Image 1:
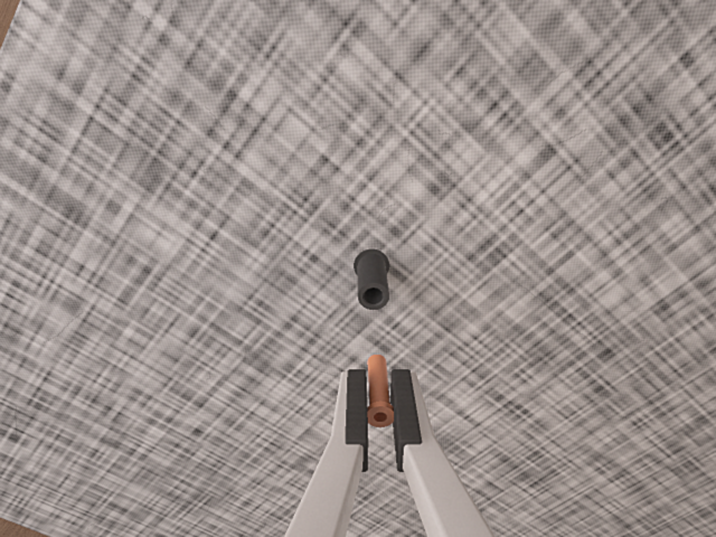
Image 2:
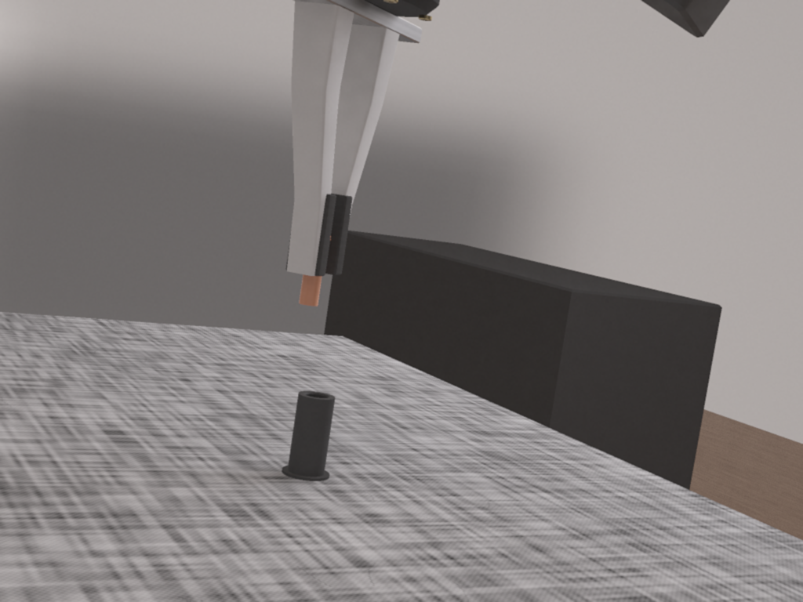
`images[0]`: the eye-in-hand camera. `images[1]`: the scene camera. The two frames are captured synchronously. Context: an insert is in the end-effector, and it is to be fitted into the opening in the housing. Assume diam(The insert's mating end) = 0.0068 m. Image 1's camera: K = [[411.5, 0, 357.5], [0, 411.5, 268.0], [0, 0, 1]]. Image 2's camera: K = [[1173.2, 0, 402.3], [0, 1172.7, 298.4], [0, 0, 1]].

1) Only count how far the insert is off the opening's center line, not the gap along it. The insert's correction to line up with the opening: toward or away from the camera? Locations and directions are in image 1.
Toward
